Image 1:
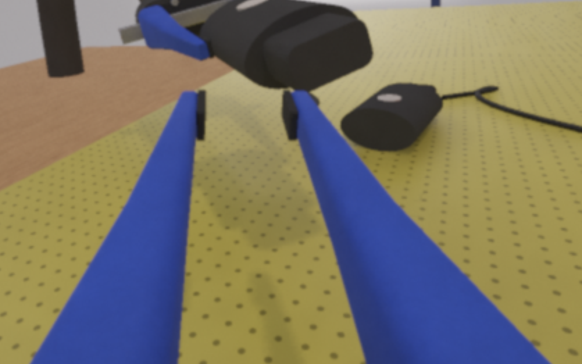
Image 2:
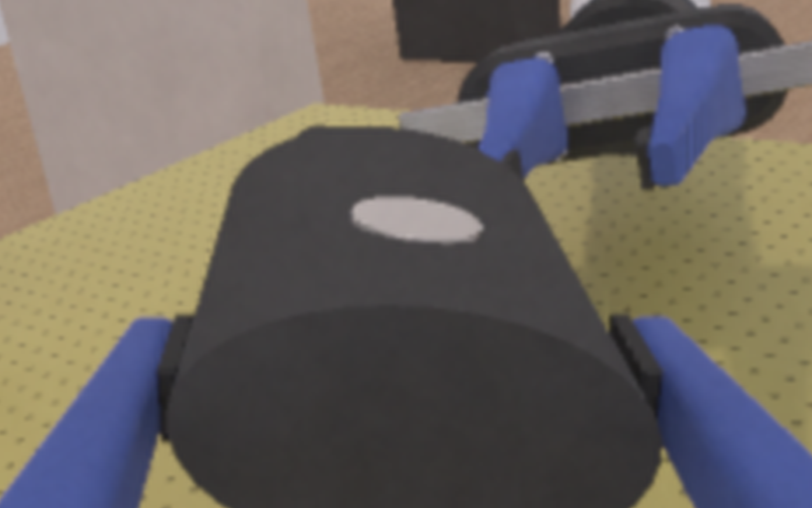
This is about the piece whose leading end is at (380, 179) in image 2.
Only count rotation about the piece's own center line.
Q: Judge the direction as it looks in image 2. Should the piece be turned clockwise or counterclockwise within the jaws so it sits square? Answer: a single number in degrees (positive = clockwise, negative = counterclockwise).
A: -6
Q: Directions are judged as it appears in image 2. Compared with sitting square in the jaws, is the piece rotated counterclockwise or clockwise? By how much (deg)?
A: 6° clockwise
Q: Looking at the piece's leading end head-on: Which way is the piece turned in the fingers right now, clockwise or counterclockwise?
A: Counterclockwise
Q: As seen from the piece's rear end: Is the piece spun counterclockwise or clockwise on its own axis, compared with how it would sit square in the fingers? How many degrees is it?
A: 6° clockwise
